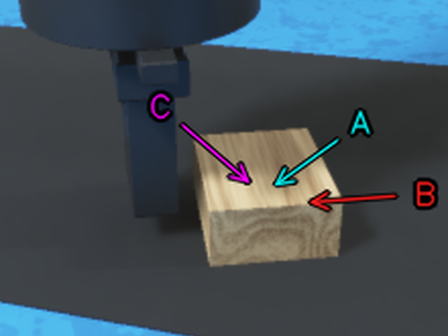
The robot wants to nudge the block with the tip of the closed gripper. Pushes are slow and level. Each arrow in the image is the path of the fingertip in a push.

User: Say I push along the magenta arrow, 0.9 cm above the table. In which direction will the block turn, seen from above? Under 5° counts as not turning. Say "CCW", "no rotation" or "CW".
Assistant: no rotation
